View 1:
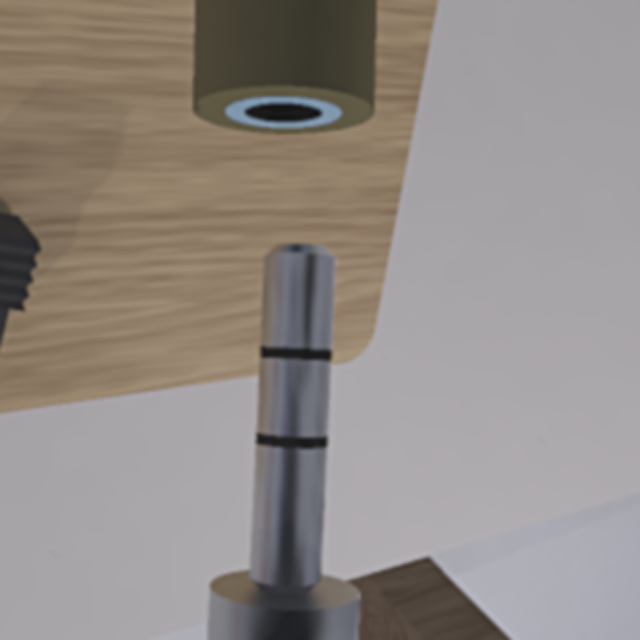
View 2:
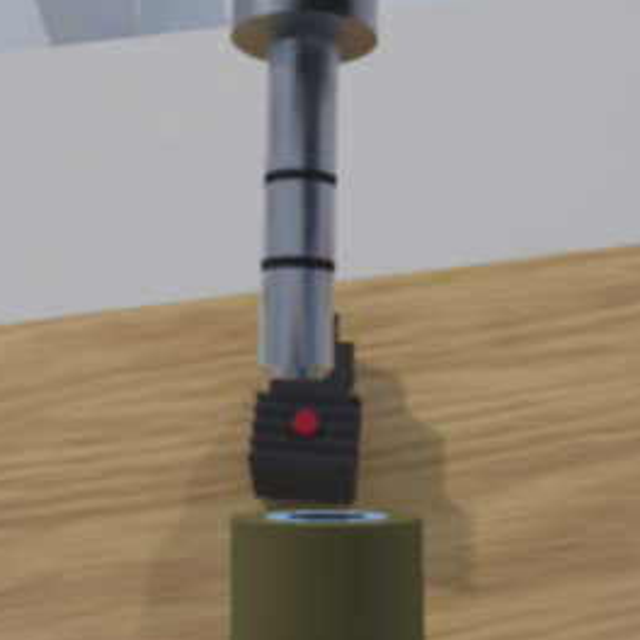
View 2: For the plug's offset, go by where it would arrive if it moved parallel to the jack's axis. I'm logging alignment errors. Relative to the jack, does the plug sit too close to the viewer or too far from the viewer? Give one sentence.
It sits too far from the viewer.
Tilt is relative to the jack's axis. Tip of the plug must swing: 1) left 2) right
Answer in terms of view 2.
2
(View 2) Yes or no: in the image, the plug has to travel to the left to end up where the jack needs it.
No
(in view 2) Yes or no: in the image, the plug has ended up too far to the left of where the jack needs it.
Yes
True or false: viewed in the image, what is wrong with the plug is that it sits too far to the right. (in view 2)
False
